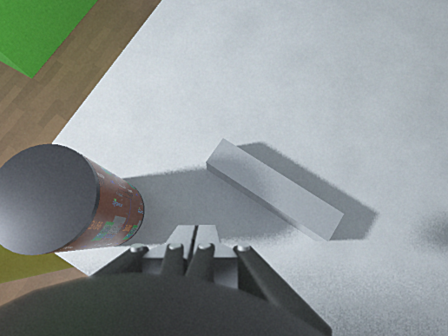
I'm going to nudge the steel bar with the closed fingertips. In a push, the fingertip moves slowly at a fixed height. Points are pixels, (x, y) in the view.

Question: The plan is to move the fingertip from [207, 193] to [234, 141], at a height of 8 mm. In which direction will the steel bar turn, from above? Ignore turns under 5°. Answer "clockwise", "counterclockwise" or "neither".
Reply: clockwise
